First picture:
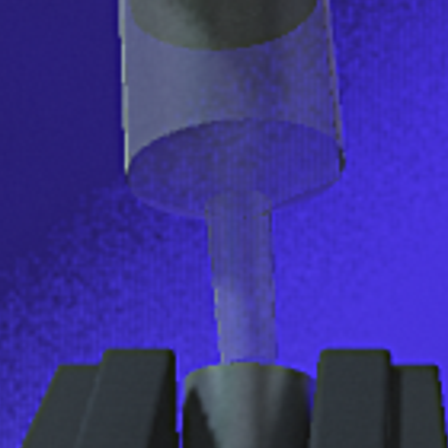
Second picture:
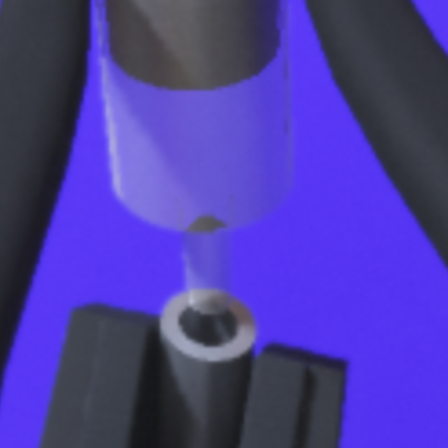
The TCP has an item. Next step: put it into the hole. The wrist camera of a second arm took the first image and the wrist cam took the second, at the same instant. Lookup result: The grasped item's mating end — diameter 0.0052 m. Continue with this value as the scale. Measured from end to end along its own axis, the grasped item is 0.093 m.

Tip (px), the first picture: (249, 368)
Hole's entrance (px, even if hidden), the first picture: (250, 382)
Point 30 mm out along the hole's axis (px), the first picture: (266, 19)
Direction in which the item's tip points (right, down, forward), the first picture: [0.11, 0.81, -0.58]
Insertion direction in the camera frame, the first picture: [0.00, 0.85, -0.52]
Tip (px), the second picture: (210, 300)
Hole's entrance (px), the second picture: (208, 323)
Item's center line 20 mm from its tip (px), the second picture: (200, 146)
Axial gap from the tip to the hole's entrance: 1.6 mm
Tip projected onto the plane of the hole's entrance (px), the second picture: (209, 311)
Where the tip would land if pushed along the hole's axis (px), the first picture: (248, 389)
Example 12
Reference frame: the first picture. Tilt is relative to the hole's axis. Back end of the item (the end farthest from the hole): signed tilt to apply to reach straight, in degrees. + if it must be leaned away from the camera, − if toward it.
-5°
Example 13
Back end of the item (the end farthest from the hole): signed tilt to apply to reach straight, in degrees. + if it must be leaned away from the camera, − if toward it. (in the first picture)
-5°
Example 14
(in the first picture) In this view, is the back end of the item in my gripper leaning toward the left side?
Yes
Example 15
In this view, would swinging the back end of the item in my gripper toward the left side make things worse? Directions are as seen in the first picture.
Yes
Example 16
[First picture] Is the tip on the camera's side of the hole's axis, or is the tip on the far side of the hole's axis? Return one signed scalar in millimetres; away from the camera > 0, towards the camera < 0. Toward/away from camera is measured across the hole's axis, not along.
1.7
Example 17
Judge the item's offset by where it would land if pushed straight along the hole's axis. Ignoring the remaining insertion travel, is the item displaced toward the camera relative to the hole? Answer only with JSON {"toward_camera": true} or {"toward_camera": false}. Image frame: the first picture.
{"toward_camera": false}
